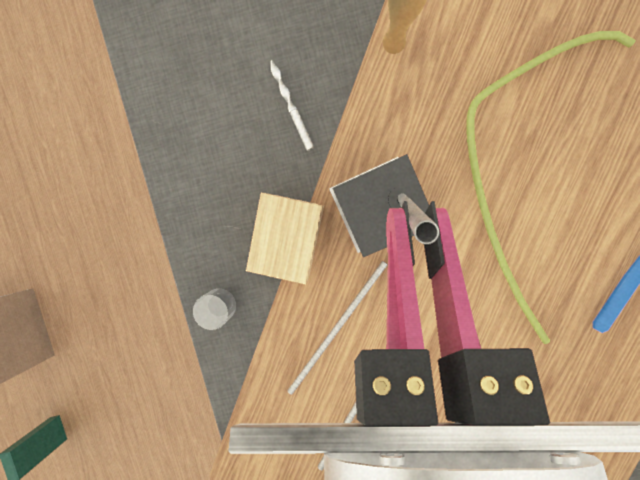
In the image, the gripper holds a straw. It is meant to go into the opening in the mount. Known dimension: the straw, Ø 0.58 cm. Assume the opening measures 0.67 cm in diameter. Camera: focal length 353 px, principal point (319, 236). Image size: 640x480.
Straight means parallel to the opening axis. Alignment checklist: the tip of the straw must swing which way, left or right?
left

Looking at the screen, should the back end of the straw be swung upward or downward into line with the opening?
upward

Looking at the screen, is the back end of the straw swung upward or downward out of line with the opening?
downward

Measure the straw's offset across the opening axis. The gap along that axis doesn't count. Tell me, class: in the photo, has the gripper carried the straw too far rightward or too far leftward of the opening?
It has carried it too far leftward.

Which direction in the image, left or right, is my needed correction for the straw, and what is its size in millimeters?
Right, 1.0 mm

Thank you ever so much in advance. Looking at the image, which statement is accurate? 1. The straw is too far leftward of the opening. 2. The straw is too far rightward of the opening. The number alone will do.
1
